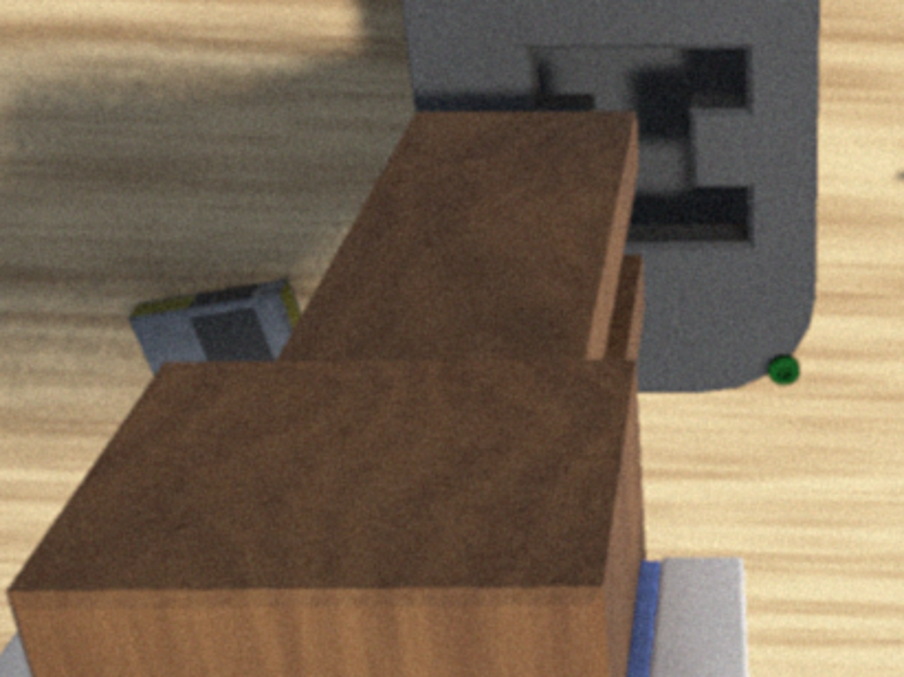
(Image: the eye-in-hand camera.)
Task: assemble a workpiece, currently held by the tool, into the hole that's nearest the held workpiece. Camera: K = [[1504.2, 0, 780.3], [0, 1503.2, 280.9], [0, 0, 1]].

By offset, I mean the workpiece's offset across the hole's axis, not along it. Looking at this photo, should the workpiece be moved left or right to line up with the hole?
It should be moved right.

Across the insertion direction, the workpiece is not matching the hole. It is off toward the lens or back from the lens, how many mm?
Back from the lens, 9.3 mm.

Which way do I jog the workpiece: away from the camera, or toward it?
toward
